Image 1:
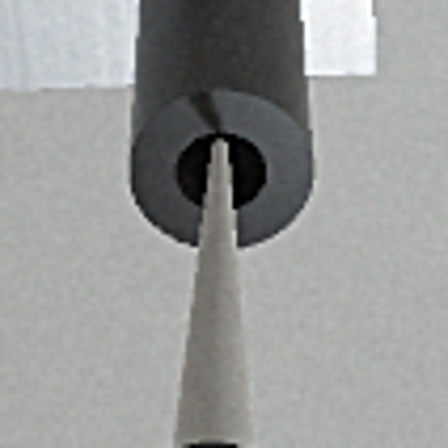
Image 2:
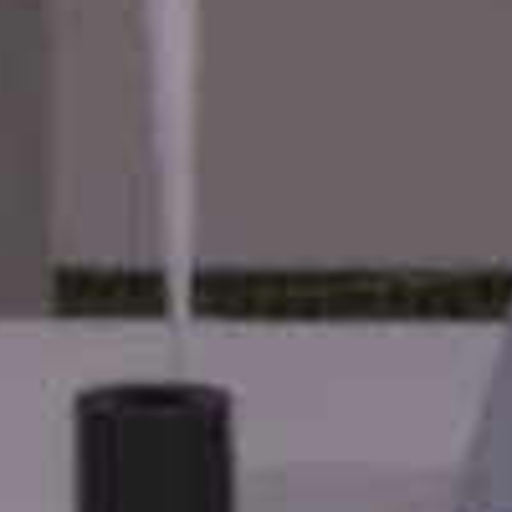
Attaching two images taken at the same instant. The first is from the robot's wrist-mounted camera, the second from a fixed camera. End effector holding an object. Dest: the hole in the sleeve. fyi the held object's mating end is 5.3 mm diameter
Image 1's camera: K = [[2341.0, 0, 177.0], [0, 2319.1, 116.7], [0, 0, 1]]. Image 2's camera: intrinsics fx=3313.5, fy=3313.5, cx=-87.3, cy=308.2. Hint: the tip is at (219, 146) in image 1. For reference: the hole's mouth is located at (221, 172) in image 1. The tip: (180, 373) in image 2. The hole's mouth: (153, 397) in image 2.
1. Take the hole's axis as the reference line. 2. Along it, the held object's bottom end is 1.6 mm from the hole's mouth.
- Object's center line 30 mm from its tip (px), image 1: (215, 398)
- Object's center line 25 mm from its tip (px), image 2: (172, 77)
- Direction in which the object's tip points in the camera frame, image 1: [0.03, -0.50, 0.87]
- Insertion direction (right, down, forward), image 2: [0.02, 0.98, 0.19]

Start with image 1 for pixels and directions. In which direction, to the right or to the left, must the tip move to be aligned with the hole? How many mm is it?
Right, 0.1 mm
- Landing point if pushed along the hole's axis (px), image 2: (180, 392)
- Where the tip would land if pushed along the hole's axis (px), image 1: (219, 135)

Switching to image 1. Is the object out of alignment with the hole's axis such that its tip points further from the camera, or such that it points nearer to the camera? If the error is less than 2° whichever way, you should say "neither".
neither

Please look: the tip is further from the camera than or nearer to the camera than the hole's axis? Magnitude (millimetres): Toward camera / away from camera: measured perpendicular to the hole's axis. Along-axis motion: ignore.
Nearer, 3.1 mm

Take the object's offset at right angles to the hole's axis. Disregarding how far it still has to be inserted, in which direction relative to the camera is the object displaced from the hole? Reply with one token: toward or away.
toward
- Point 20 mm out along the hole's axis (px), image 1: (222, 325)
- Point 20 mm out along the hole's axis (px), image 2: (151, 161)
